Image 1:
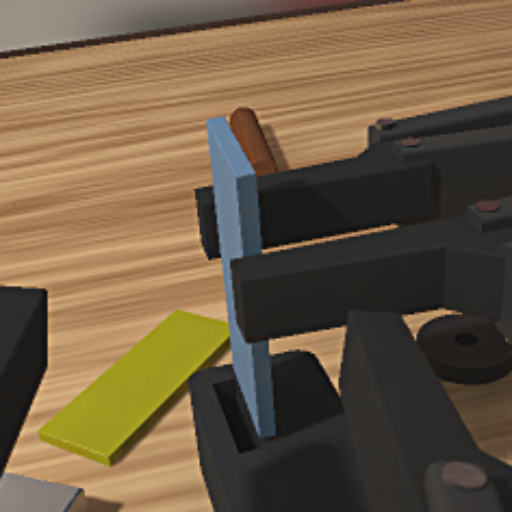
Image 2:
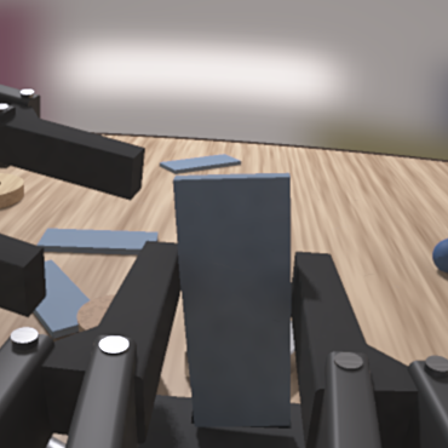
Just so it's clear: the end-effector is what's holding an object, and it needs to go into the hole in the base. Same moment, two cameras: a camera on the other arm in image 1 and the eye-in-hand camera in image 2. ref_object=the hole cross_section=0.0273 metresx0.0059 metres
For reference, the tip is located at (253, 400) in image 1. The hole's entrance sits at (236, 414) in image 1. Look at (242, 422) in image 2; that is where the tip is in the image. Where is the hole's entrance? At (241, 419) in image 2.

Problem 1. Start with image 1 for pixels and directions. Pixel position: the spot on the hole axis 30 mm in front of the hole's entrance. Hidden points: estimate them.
(225, 306)
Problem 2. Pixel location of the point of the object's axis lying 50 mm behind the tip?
(236, 219)
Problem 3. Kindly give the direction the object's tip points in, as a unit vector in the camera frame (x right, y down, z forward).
[0.08, 0.80, 0.60]
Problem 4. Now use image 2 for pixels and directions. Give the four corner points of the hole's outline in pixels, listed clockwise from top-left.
(192, 409), (290, 415), (291, 428), (190, 423)
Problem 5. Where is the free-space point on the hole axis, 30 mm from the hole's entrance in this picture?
(248, 327)
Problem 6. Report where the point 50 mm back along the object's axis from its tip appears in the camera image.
(234, 248)
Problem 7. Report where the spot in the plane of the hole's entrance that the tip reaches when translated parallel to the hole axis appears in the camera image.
(241, 430)
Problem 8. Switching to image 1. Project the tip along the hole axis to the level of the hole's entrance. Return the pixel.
(254, 409)
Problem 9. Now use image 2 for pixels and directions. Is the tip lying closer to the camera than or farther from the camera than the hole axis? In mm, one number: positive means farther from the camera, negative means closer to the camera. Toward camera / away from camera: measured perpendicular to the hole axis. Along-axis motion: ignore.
-4
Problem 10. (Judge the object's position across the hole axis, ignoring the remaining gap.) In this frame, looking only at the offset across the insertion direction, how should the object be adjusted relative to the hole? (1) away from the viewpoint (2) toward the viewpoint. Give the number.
1
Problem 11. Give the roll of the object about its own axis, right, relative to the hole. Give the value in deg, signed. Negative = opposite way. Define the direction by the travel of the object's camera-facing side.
-1
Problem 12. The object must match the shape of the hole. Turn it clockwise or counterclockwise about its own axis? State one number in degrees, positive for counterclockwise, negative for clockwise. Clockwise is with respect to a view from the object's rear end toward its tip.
1
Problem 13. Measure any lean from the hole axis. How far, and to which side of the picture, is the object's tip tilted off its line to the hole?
6° to the right
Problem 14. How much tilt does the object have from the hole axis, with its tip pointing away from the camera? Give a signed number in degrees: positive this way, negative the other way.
-1
